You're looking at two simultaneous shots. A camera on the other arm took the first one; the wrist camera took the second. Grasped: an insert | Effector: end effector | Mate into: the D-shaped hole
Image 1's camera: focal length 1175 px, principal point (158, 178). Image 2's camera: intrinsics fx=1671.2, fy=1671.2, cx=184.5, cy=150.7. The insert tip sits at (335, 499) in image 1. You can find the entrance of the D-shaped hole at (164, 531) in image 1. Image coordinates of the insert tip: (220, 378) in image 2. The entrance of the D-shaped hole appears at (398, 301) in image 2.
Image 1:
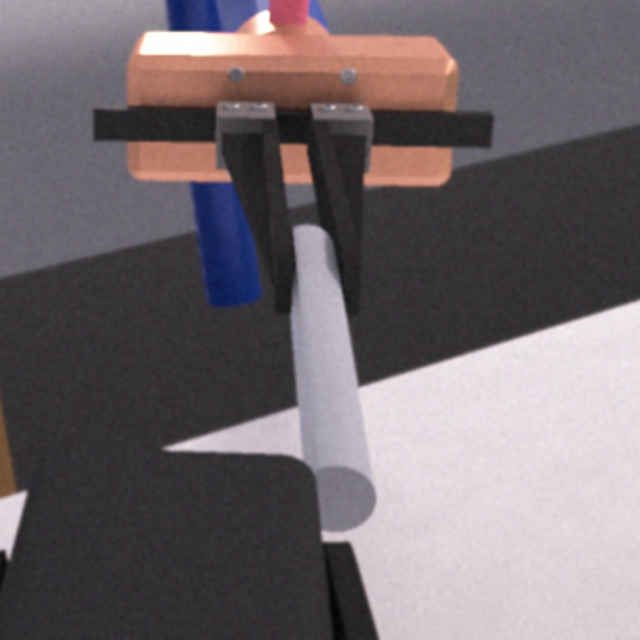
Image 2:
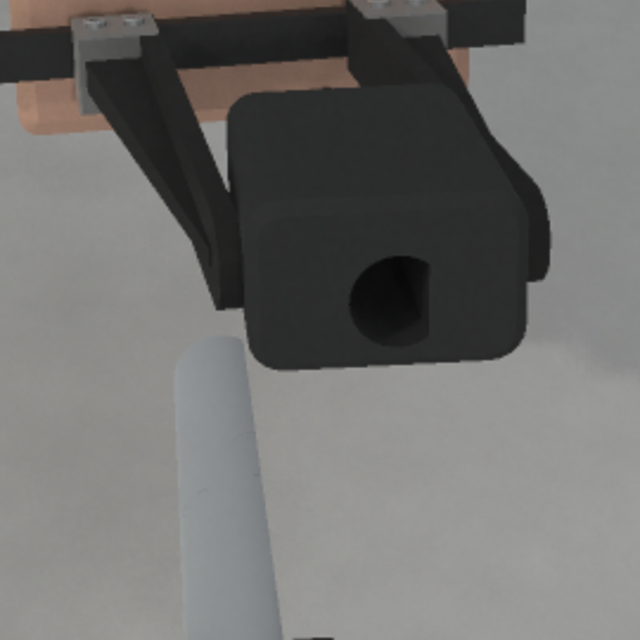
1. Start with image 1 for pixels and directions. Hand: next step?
Roll the insert 5° clockwise, as seen from its tail end. Shift the insert 25.5 mm left and 4.7 mm towards the camera. Then guide it straight in.
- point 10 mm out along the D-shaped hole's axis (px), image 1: (168, 487)
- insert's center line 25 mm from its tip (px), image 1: (324, 408)
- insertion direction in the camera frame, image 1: [-0.06, 0.38, -0.92]
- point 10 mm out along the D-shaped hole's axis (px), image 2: (409, 332)
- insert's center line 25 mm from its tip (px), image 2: (230, 473)
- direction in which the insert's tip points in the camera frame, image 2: [-0.03, -0.32, 0.95]
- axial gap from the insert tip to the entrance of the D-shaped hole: 13.4 mm
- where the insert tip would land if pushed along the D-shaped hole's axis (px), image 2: (216, 334)
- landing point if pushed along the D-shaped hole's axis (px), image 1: (342, 558)
